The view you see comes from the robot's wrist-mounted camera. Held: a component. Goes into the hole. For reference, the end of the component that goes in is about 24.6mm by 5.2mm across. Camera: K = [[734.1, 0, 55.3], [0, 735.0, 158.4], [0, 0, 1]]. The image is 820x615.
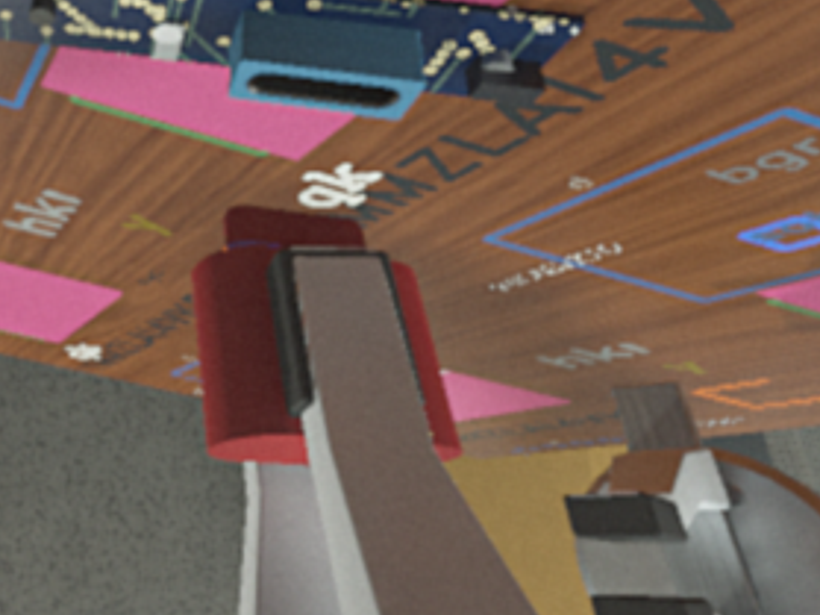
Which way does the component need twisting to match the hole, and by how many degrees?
Counterclockwise, 13°

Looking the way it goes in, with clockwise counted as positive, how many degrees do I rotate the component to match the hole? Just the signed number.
-13

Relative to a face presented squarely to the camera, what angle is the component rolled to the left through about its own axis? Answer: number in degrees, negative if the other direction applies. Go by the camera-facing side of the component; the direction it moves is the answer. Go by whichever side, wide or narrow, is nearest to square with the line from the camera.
-33

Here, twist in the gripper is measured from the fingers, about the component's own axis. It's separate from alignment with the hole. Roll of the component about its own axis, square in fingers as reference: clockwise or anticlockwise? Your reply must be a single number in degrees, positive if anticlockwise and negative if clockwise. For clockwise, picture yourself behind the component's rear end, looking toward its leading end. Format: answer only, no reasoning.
-13

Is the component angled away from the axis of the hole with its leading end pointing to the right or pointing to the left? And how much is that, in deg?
Left, 8°

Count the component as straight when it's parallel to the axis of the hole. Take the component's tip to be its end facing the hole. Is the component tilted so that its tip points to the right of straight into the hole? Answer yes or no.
no

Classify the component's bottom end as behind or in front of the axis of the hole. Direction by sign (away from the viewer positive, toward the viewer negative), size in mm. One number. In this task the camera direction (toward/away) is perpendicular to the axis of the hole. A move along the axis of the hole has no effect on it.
2.8

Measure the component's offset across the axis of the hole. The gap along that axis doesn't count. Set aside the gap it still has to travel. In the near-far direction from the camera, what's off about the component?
It's too far from the camera.

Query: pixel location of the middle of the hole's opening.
(322, 91)

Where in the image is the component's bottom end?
(291, 218)

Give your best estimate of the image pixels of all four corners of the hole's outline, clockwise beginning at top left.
(255, 72), (401, 90), (387, 109), (246, 91)

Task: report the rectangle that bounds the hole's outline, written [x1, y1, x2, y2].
[246, 72, 401, 109]

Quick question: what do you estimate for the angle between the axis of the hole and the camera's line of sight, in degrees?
55°

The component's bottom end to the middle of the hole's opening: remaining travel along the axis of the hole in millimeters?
23.4 mm

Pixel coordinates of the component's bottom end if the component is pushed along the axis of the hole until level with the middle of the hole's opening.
(291, 101)
